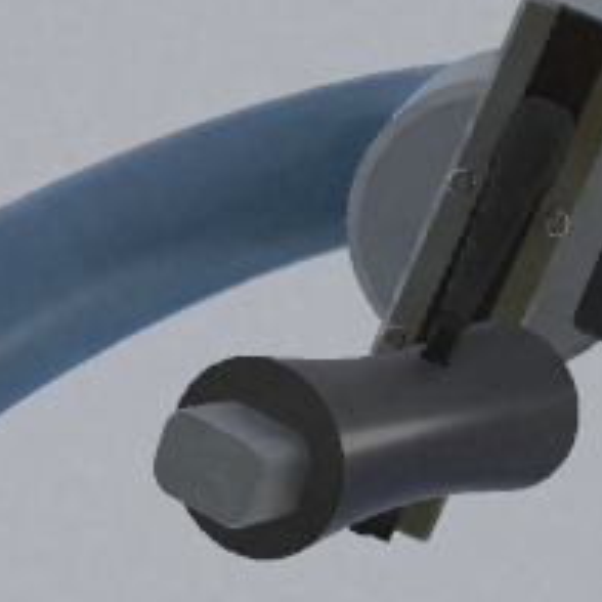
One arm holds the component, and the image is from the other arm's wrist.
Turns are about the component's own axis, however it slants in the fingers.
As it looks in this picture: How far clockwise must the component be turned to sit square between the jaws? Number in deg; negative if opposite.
+6
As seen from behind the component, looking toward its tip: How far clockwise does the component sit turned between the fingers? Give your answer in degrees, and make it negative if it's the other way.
+6
